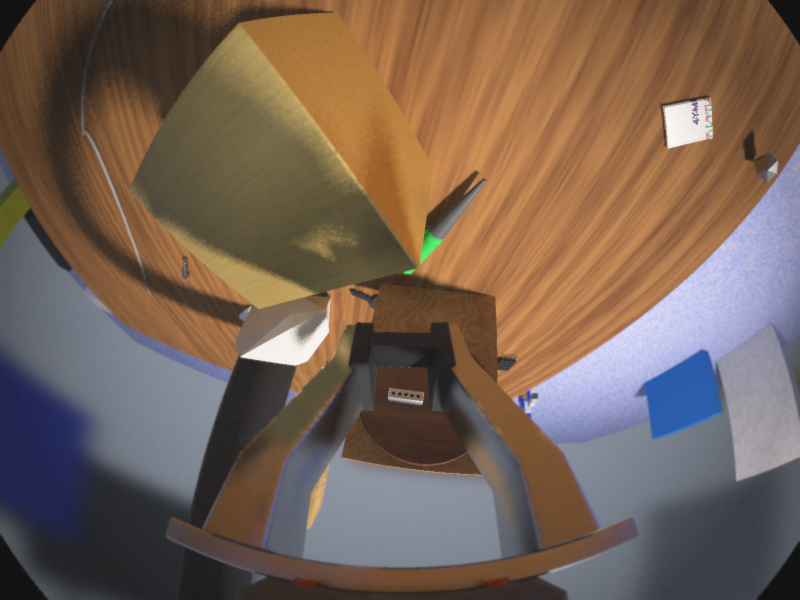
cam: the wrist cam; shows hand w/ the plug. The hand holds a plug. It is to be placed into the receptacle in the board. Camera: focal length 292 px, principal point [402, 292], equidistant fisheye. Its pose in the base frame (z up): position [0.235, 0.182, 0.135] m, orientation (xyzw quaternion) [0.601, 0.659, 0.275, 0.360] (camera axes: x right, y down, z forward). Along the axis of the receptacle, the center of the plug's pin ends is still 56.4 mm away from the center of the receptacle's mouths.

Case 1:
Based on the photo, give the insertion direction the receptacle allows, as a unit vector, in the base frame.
[1.00, 0.02, 0.00]

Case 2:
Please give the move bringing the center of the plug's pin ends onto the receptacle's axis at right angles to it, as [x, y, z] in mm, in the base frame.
[0.0, 2.2, -5.6]

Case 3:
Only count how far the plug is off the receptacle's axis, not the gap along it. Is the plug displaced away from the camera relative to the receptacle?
No

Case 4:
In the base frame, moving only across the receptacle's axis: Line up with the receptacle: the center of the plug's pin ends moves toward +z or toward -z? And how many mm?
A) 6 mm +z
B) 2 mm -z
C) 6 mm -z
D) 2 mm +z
C

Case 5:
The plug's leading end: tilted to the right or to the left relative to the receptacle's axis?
left

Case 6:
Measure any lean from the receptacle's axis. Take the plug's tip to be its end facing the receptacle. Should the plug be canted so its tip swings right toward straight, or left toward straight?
Right

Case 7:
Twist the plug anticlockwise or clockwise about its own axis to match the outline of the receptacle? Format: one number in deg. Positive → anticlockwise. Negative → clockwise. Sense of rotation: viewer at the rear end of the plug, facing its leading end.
-8

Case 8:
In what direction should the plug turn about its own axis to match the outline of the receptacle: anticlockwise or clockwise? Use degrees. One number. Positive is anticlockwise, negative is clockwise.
-8

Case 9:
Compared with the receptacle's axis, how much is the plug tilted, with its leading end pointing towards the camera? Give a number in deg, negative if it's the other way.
-10

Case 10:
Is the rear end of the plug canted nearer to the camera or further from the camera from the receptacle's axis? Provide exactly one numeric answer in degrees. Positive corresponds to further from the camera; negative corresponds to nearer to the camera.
-10

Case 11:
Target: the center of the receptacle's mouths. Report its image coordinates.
[406, 394]

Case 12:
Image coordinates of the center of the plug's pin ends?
[400, 366]

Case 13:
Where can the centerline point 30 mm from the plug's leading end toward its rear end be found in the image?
[404, 344]

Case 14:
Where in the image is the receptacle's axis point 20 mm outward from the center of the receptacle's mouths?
[406, 383]

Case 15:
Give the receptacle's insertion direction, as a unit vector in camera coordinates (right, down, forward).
[0.00, 0.60, 0.80]

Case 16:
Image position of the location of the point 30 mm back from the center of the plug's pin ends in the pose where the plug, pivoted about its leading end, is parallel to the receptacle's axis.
[399, 327]

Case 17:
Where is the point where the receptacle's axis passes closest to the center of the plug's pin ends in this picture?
[407, 353]

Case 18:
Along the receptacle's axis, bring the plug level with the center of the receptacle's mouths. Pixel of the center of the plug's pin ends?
[400, 403]
